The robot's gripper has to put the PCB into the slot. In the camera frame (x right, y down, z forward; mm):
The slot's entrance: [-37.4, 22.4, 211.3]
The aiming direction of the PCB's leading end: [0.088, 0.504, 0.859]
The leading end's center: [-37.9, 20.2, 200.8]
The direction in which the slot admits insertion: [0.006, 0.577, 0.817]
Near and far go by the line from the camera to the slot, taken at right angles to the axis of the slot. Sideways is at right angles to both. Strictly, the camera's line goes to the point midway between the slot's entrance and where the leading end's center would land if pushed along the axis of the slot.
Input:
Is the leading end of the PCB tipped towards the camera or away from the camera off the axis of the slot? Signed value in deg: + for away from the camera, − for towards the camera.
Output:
3

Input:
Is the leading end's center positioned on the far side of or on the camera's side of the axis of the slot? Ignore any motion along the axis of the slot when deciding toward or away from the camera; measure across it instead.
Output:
Camera's side

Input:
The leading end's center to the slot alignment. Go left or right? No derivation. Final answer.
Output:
Right

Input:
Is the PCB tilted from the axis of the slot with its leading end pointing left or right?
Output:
Right
